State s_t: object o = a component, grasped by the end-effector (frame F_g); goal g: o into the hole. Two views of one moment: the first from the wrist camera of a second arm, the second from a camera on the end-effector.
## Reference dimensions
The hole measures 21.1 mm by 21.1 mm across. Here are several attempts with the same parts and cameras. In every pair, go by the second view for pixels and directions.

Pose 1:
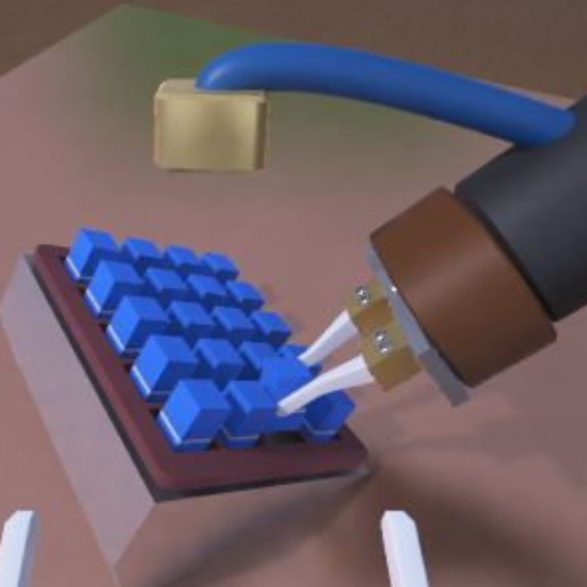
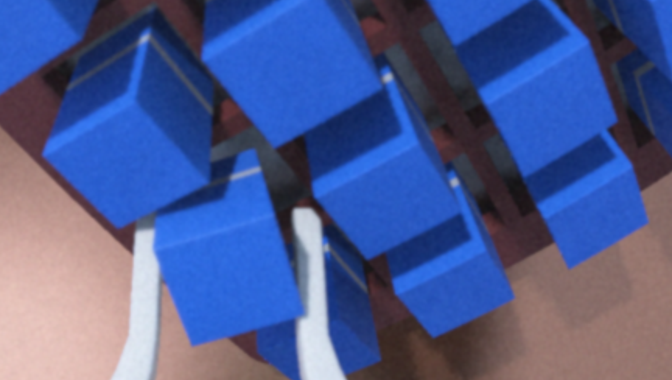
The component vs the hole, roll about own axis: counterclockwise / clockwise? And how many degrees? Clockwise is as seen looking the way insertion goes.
clockwise, 18 deg

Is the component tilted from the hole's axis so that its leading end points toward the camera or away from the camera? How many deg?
away, 19 deg

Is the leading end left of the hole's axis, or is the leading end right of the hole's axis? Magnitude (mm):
left, 2.1 mm

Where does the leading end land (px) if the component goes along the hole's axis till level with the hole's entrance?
(222, 190)

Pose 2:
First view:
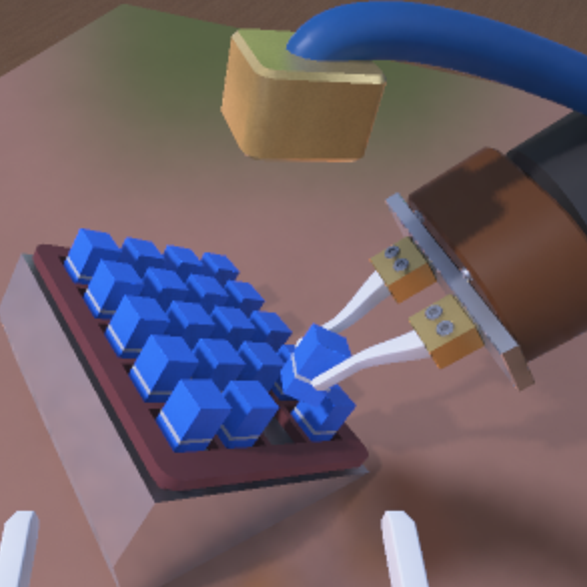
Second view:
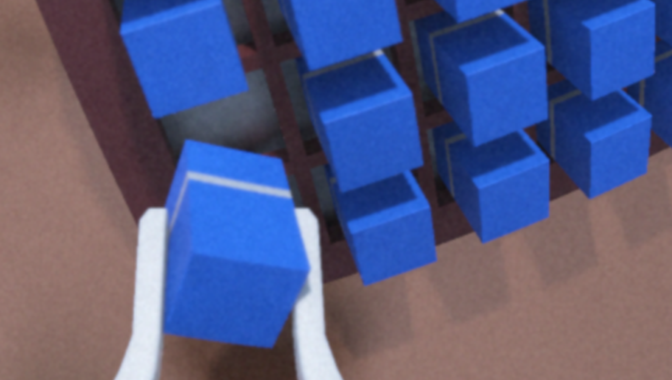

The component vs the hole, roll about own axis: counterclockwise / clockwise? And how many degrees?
clockwise, 33 deg

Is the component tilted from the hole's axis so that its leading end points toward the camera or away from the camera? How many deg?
away, 1 deg

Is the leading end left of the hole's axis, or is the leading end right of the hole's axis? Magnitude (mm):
left, 1.9 mm

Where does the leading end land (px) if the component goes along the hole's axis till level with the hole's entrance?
(209, 118)

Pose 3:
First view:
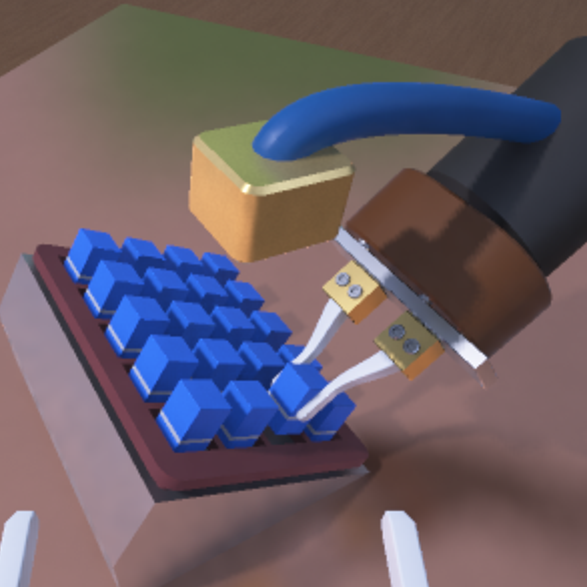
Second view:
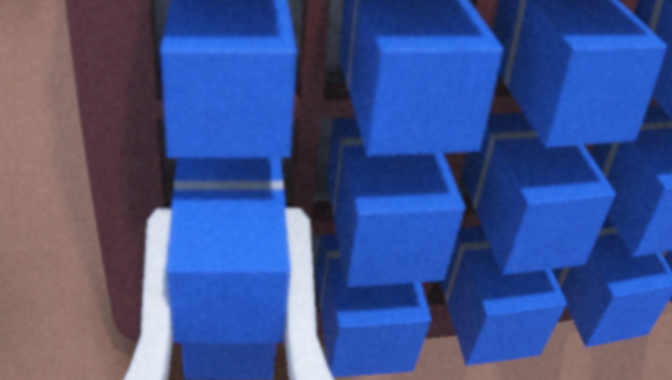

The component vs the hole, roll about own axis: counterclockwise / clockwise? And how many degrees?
0 deg

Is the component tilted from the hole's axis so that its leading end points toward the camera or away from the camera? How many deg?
0 deg

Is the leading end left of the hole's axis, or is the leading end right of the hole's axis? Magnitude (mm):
0.0 mm

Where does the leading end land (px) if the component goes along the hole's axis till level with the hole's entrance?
(228, 174)

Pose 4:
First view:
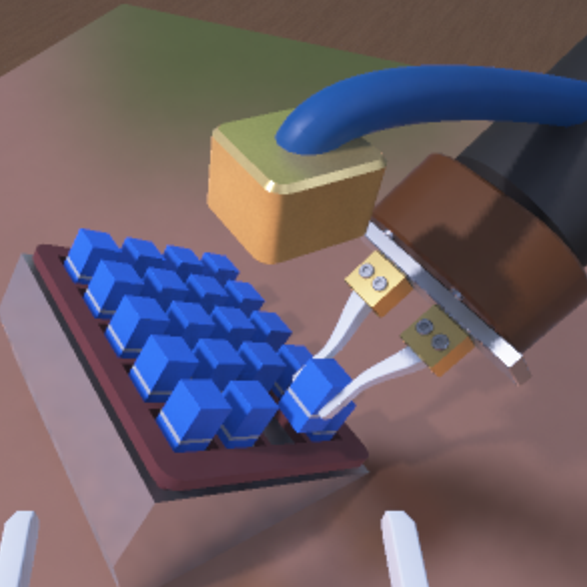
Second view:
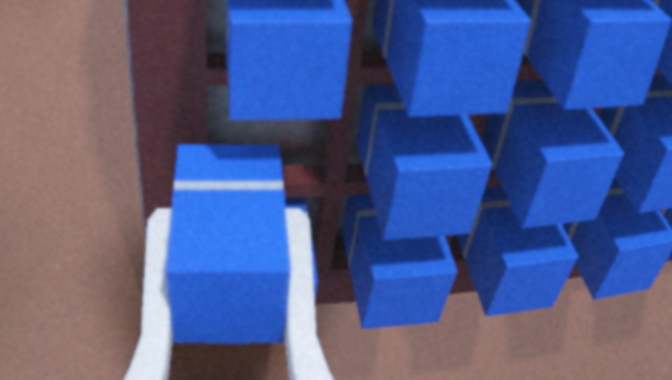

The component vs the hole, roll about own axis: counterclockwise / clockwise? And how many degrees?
0 deg

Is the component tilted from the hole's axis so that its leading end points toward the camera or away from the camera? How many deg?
away, 2 deg

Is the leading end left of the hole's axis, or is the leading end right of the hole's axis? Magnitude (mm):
left, 7.2 mm

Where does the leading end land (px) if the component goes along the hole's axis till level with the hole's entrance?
(227, 137)

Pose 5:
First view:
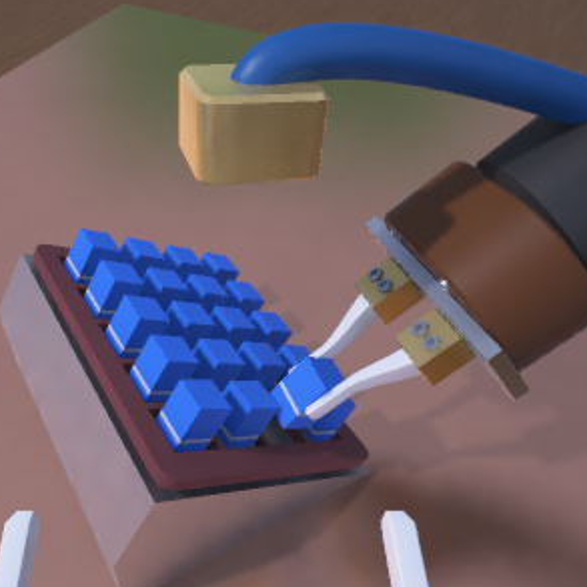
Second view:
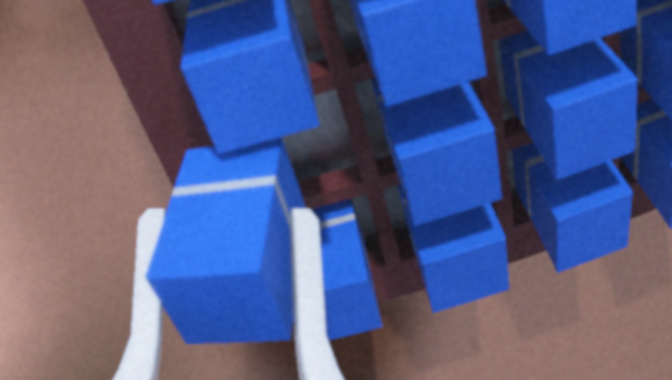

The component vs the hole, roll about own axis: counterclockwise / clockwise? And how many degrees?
clockwise, 1 deg

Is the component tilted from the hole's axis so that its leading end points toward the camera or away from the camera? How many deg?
toward, 2 deg

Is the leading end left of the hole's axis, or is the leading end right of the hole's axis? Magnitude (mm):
left, 7.4 mm

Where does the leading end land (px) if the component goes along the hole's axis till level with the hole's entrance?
(245, 129)
